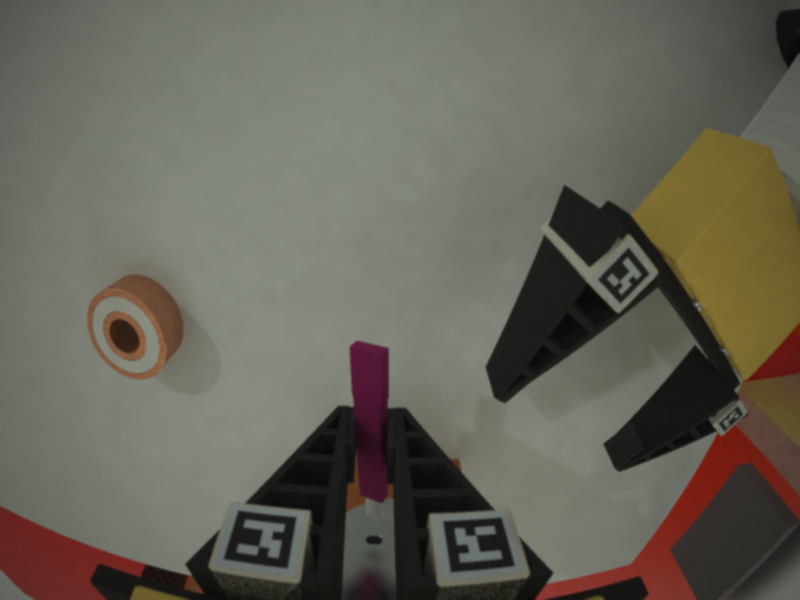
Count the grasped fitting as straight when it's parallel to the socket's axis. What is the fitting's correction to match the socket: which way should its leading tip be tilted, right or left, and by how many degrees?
Left, 3 degrees

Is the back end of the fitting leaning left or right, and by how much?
Left, 3°

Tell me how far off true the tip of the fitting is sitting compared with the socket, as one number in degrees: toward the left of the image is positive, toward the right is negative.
-3°

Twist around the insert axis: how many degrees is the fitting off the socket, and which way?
26°, clockwise

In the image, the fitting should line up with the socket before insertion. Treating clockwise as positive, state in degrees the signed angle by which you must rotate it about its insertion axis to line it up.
-26°

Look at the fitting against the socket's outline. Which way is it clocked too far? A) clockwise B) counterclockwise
A

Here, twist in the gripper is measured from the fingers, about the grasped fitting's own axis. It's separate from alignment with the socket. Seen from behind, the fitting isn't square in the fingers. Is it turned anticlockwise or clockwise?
clockwise

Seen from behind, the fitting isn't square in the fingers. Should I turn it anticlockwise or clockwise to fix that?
anticlockwise

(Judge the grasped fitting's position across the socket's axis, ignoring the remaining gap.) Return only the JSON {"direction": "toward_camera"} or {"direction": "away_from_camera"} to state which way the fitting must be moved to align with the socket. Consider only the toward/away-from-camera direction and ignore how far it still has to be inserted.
{"direction": "toward_camera"}

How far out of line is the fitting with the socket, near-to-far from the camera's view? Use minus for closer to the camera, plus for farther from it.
+1.6 mm
